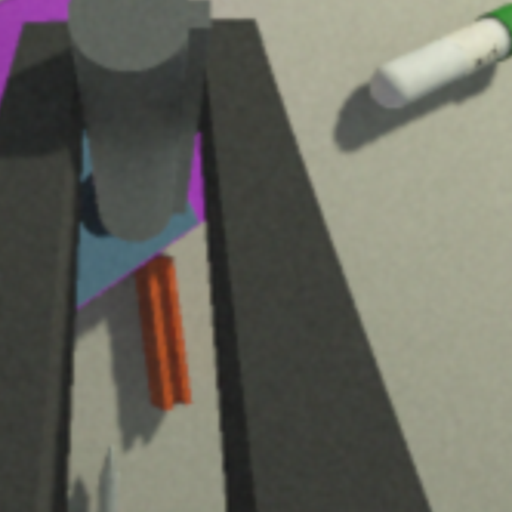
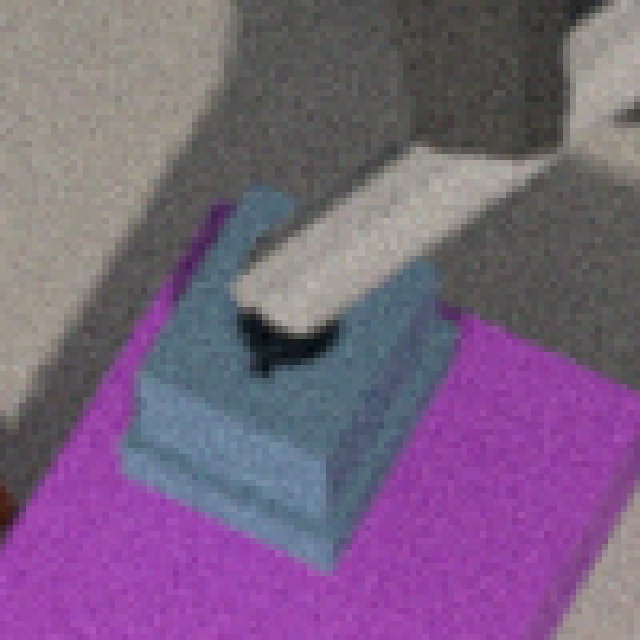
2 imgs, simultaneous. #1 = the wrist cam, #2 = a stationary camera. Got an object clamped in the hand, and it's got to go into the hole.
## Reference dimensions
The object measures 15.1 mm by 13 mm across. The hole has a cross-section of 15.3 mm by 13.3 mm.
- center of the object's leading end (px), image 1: (136, 204)
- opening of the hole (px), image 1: (109, 202)
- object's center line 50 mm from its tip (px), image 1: (132, 108)
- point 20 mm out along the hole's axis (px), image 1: (164, 208)
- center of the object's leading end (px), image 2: (288, 282)
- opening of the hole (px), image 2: (289, 320)
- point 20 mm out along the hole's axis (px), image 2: (288, 241)
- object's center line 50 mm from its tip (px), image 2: (534, 103)
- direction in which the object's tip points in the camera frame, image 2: [-0.56, 0.37, 0.75]
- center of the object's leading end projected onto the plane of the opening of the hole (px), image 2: (288, 320)
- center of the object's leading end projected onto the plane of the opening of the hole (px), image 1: (109, 202)
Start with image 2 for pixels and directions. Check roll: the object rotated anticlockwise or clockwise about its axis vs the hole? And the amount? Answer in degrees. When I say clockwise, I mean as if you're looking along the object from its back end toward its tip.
clockwise, 32°
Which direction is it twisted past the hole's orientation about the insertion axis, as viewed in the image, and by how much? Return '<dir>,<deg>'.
clockwise,32
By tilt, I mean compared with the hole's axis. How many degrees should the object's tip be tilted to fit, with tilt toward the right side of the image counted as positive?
34°
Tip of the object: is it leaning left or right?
Left.
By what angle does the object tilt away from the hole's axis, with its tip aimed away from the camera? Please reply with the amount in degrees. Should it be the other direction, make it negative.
0
